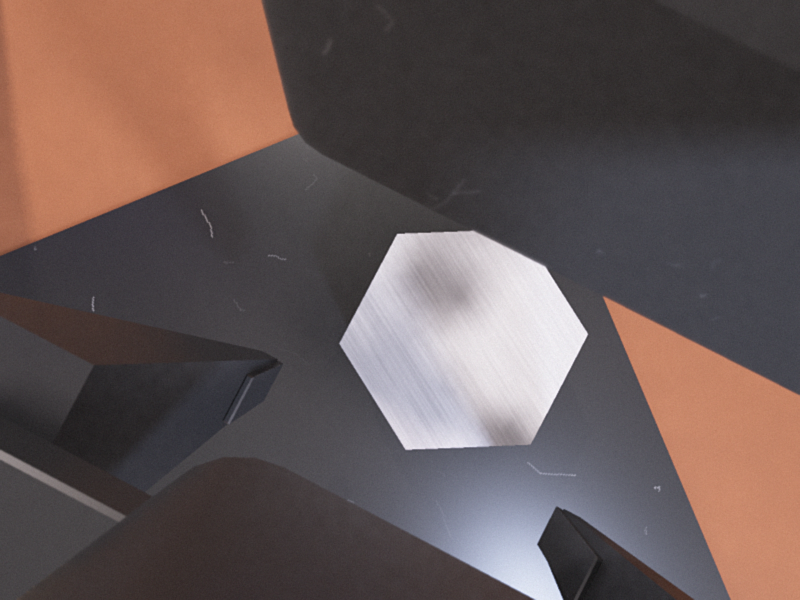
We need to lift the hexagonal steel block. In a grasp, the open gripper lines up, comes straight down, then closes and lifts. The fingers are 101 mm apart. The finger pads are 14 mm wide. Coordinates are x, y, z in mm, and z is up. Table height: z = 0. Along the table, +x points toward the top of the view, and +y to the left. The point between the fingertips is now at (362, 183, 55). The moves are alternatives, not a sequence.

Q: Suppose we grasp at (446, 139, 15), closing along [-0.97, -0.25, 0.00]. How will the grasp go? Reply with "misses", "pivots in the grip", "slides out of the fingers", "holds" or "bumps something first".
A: bumps something first

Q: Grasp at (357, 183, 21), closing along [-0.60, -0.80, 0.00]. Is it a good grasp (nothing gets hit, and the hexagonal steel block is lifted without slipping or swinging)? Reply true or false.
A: false

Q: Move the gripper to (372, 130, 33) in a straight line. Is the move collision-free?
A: No.

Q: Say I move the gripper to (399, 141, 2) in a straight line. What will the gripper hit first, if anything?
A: The hexagonal steel block
